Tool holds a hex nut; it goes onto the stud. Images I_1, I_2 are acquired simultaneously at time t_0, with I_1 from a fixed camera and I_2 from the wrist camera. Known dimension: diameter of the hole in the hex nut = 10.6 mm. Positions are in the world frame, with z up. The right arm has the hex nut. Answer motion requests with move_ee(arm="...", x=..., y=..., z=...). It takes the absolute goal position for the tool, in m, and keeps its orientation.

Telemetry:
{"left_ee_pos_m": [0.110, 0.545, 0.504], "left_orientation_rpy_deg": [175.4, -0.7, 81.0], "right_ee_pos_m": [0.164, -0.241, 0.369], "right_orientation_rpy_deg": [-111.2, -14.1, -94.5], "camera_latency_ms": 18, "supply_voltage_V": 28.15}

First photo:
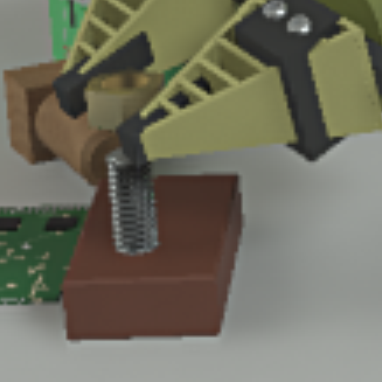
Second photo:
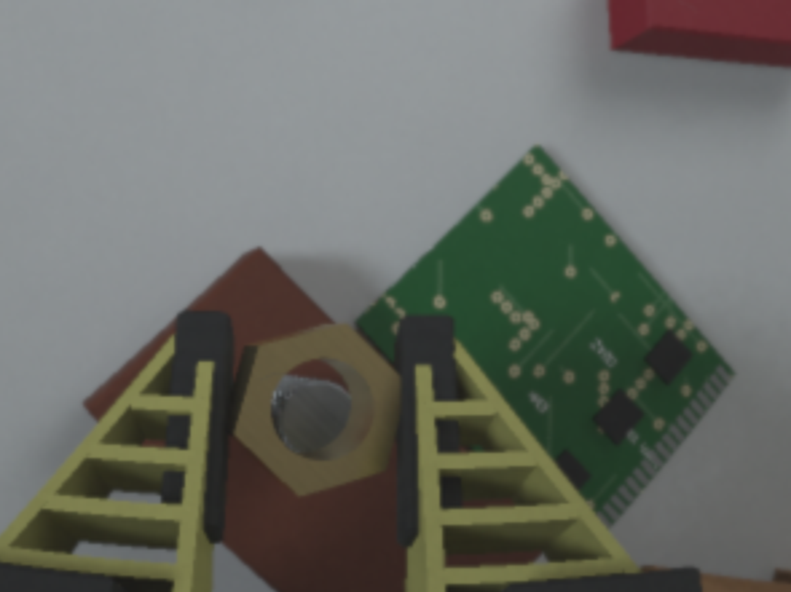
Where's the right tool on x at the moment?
0.164

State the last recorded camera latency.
18 ms
